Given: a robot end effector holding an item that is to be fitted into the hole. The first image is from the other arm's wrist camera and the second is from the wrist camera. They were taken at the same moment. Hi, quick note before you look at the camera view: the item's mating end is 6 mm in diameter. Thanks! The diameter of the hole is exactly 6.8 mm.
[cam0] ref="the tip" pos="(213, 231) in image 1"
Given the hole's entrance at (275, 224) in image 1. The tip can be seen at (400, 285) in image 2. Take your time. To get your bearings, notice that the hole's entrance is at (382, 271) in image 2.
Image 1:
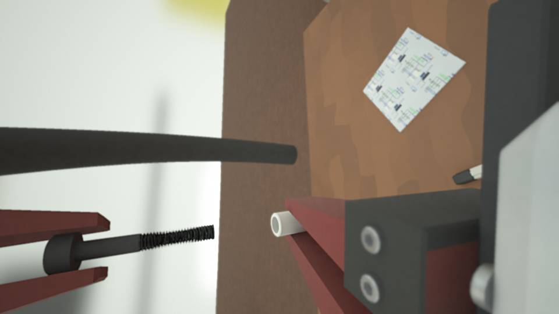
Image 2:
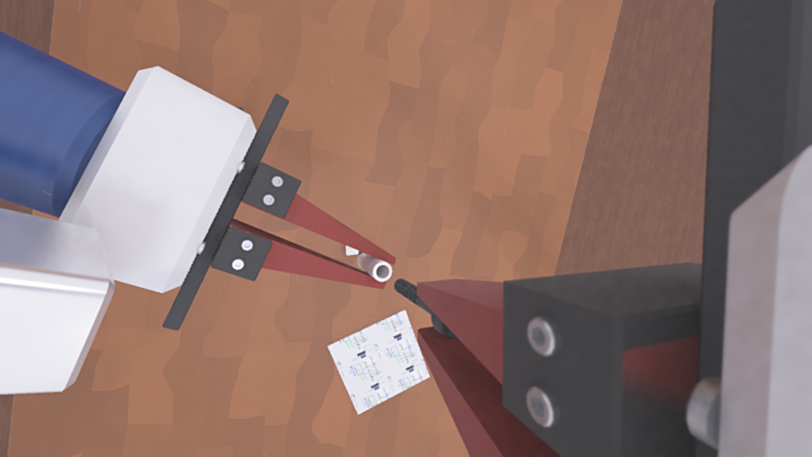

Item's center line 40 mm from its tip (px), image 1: (76, 251)
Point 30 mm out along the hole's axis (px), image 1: (199, 237)
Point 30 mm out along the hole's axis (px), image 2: (404, 284)
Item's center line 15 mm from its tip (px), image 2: (414, 294)
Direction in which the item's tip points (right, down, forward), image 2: [-0.38, -0.07, 0.92]
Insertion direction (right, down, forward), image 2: [-0.35, -0.05, 0.94]
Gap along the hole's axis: 24.6 mm
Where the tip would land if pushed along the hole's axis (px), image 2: (383, 274)
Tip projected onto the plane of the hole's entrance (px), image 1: (274, 221)
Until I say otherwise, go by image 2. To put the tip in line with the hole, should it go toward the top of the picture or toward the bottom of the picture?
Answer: Up
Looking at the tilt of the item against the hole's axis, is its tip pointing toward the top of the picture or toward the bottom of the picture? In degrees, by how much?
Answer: Up, 1°
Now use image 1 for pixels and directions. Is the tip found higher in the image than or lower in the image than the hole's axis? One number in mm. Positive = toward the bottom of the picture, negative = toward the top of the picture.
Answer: -1.3
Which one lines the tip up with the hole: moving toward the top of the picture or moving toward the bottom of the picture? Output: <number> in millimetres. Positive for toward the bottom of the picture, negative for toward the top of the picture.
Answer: 1.3
